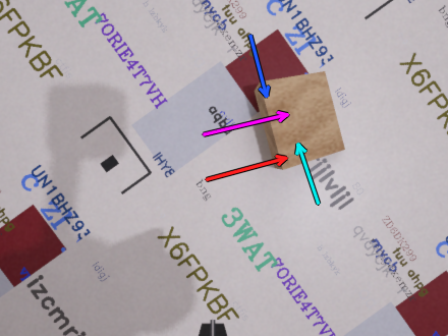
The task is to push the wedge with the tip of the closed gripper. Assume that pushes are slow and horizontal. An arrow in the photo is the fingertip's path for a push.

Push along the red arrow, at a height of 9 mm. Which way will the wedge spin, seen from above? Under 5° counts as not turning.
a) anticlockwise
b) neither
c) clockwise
a
